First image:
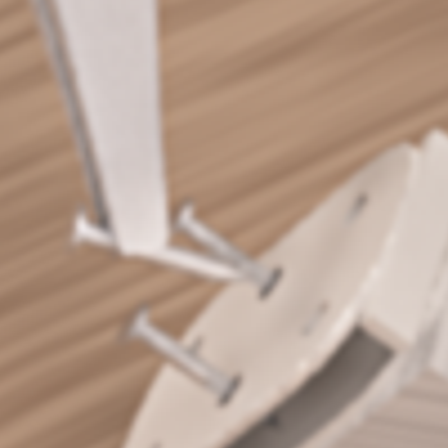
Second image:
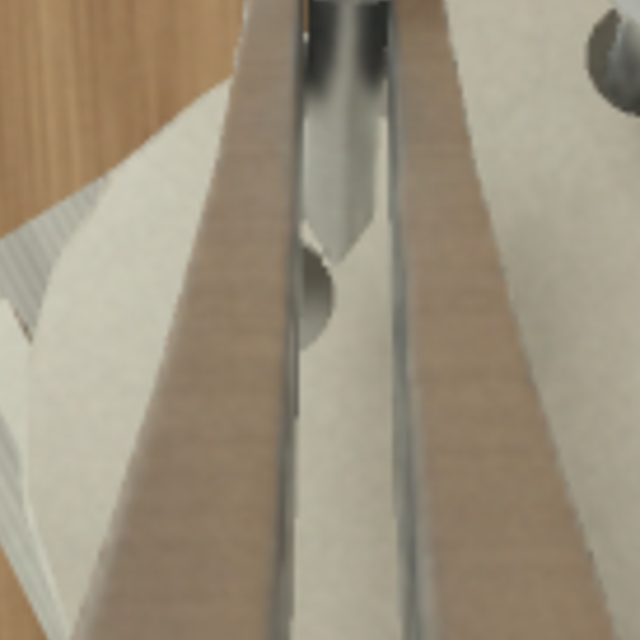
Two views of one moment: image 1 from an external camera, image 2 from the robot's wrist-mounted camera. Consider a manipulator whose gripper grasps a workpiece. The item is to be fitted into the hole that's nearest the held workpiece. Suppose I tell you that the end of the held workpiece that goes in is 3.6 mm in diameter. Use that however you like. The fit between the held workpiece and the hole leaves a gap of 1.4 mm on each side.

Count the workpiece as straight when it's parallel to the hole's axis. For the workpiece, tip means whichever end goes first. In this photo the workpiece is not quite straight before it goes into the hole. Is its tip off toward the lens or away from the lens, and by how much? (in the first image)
Away from the lens, 2°
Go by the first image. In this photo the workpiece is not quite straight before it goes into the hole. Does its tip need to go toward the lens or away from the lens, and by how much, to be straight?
Toward the lens, 2°
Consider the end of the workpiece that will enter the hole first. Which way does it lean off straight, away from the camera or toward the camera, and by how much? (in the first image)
Away from the camera, 2°
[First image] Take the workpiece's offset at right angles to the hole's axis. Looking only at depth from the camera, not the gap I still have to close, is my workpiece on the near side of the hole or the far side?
It's on the far side.
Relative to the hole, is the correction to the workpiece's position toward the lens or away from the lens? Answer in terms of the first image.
Toward the lens
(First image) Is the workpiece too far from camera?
Yes
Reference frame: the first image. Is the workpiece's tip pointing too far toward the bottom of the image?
No
